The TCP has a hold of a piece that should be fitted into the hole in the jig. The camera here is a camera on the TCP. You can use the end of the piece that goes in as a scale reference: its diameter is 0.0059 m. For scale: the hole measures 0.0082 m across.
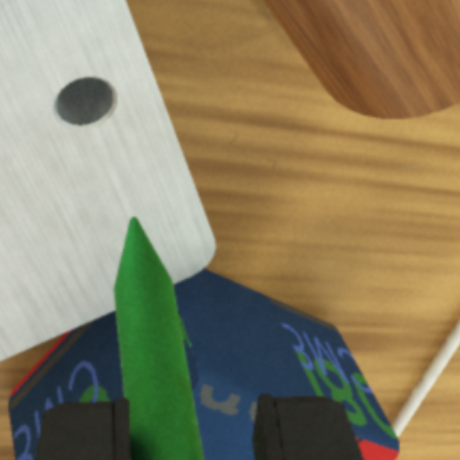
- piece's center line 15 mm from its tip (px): (150, 342)
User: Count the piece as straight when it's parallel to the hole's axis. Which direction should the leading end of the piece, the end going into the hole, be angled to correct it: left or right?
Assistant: left
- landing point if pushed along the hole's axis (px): (84, 79)
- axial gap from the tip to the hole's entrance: 26 mm
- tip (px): (133, 219)
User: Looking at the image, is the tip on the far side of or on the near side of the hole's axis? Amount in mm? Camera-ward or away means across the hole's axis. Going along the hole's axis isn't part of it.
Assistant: 4 mm to the near side
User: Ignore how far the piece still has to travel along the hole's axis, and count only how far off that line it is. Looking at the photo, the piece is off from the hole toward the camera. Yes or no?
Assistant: Yes
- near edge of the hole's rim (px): (78, 81)
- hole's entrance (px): (85, 103)
